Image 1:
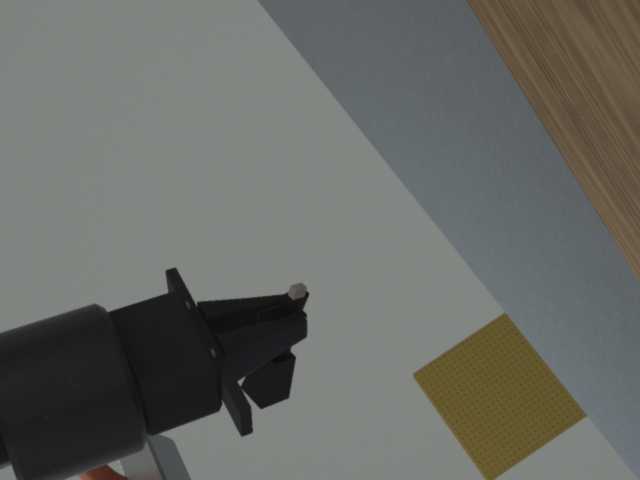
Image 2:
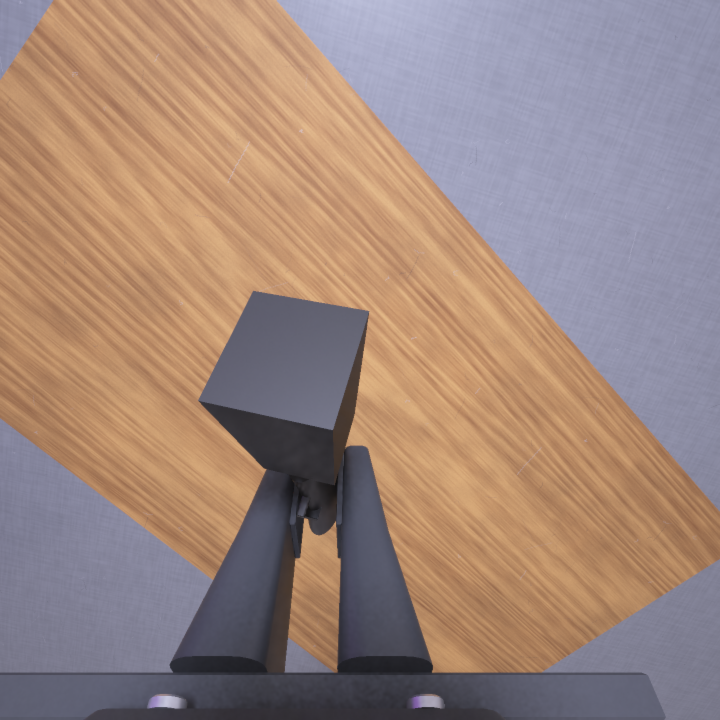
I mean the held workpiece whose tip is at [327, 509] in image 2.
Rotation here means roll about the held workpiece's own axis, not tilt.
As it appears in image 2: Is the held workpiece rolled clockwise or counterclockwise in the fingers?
Clockwise
